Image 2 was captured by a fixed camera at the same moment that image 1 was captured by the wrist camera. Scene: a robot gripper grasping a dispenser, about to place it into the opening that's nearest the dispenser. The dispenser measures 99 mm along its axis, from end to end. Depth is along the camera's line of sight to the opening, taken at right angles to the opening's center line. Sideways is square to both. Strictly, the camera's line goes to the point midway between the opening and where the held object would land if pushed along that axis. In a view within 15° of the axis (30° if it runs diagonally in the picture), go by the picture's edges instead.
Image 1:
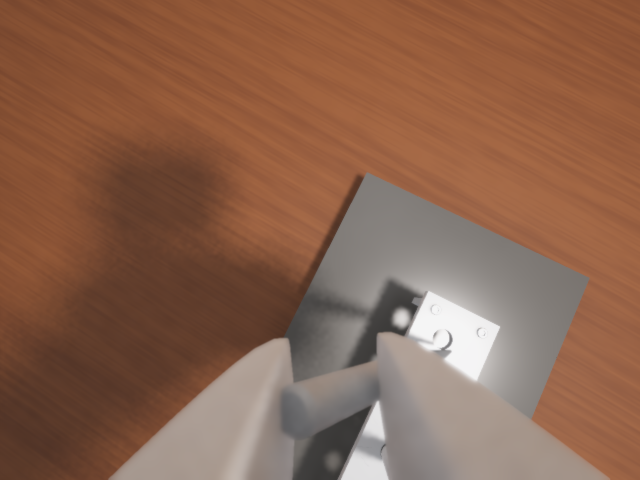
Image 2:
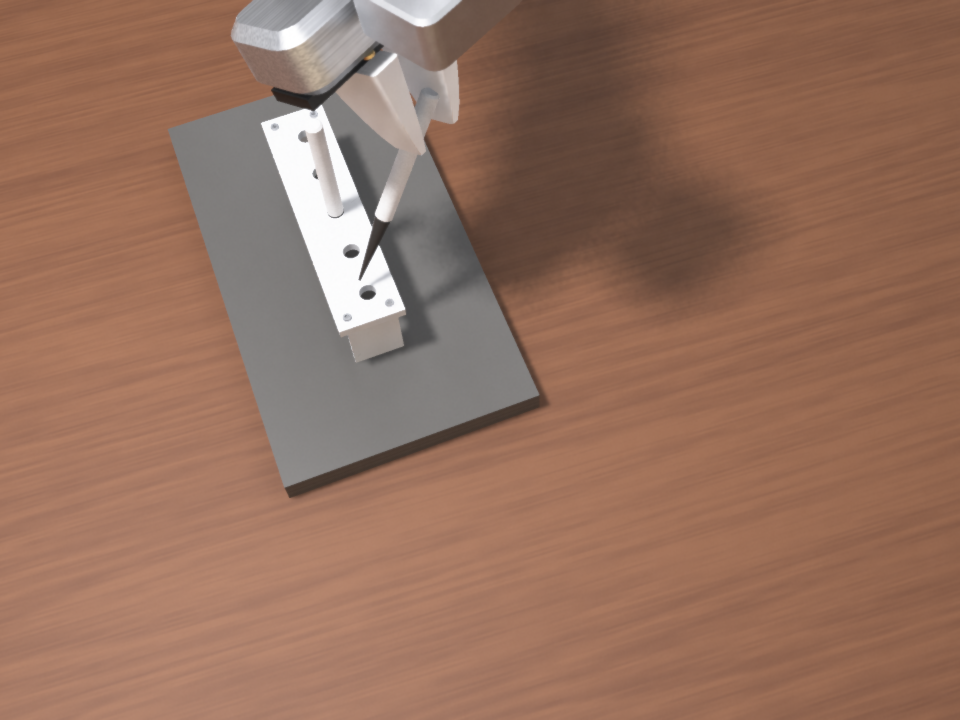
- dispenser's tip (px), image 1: (450, 351)
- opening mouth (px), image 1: (442, 339)
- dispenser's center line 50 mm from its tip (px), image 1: (404, 369)
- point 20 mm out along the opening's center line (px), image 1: (460, 347)
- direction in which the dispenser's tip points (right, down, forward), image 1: [0.54, 0.16, 0.83]
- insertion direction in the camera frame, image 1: [0.03, 0.13, 0.99]
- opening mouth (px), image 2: (367, 292)
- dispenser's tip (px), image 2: (359, 279)
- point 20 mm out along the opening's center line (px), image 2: (361, 268)
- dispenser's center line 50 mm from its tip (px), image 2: (393, 190)
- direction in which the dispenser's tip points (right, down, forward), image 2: [-0.35, 0.71, 0.61]
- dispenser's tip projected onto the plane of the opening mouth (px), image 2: (361, 288)
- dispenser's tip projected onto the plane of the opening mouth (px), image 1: (443, 348)
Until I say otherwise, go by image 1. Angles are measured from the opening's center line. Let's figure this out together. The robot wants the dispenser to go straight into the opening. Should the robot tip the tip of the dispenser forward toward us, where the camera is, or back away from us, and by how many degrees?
Forward toward us, 30 degrees.
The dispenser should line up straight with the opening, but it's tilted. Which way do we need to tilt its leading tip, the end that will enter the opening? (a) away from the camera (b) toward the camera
b
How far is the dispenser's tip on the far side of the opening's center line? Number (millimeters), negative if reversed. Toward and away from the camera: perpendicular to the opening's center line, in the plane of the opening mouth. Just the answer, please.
1.7
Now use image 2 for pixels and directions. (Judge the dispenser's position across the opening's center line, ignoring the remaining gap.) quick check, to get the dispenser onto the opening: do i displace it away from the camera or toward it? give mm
toward the camera, 2.8 mm
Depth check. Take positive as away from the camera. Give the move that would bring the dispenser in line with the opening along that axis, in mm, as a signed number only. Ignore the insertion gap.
-2.8
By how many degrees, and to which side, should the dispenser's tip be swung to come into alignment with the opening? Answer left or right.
27 degrees, right
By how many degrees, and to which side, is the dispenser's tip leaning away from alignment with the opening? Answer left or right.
27 degrees, left
